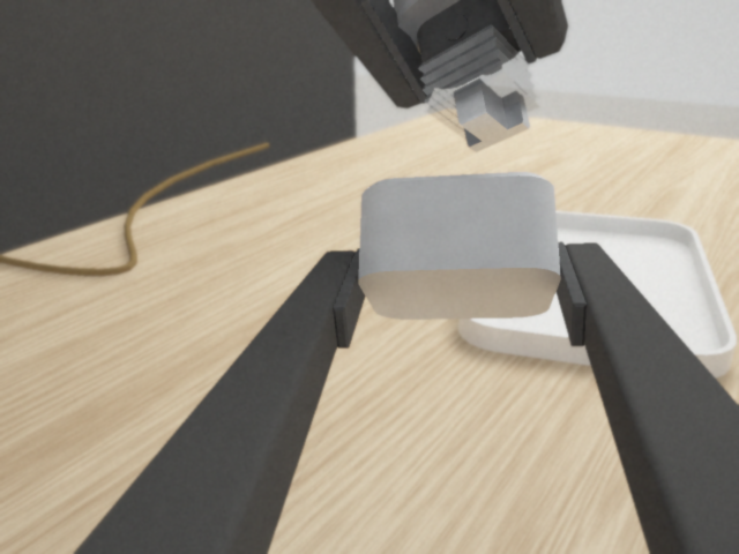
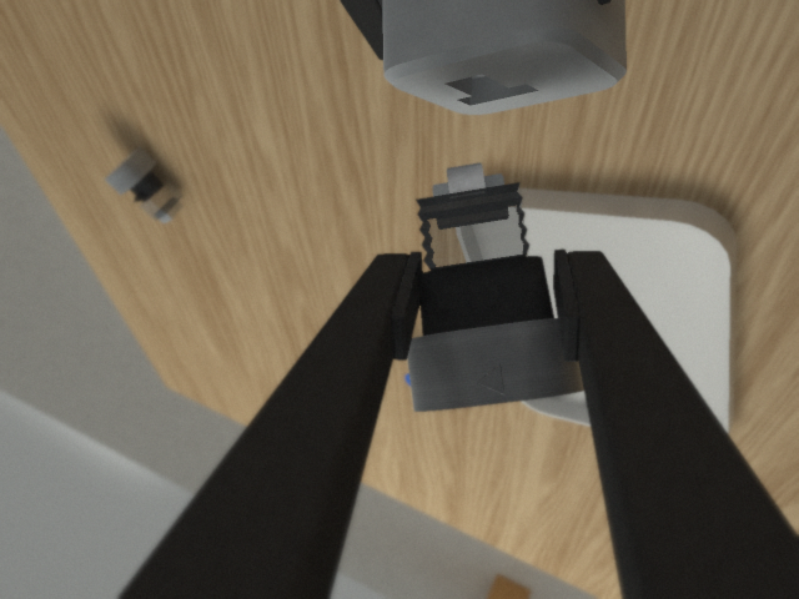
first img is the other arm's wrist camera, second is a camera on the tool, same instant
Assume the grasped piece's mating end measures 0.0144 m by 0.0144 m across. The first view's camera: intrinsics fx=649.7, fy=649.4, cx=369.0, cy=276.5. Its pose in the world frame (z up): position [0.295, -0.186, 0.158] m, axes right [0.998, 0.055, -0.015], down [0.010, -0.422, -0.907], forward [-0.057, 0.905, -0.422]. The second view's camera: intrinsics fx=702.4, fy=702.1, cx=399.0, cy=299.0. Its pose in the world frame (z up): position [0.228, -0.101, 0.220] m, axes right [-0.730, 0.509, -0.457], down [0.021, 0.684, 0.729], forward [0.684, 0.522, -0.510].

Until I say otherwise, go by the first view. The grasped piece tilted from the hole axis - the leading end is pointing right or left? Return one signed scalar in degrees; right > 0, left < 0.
8

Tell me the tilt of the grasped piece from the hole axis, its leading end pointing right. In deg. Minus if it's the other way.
8

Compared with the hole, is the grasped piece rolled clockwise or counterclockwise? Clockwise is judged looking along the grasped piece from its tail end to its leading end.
clockwise

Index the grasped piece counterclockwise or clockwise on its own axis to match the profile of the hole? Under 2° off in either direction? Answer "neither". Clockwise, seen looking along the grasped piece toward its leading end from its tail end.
counterclockwise

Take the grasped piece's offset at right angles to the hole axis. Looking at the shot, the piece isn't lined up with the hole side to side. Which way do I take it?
Left

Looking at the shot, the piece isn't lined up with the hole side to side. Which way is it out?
Right

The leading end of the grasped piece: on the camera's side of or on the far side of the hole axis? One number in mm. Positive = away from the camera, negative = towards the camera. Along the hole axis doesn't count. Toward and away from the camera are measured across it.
-3

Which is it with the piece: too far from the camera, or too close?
Too close to the camera, 3 mm.
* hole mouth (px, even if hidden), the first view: (479, 208)
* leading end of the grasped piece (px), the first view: (488, 130)
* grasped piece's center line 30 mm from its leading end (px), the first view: (465, 22)
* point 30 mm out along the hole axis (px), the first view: (476, 92)
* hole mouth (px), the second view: (483, 89)
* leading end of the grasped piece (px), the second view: (466, 174)
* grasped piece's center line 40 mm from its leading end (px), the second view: (494, 377)
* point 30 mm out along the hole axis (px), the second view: (486, 239)
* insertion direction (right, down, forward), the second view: [-0.02, -1.00, 0.01]
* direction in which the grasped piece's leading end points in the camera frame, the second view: [-0.13, -0.99, 0.11]
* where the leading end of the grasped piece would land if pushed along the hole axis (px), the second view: (464, 87)
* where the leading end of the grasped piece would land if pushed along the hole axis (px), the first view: (490, 201)

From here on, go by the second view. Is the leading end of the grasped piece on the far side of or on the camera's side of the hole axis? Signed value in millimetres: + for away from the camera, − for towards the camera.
-2

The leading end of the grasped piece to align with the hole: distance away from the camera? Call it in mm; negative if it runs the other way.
2
